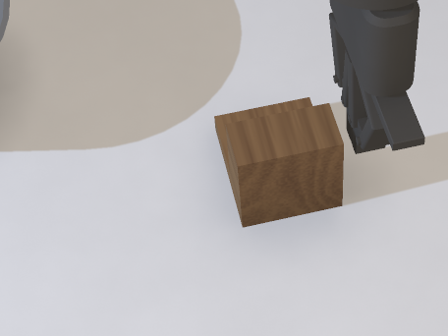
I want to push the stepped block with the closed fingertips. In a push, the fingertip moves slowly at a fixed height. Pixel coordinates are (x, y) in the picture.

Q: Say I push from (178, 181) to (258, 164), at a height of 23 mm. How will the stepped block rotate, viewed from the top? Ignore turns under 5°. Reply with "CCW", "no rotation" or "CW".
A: no rotation
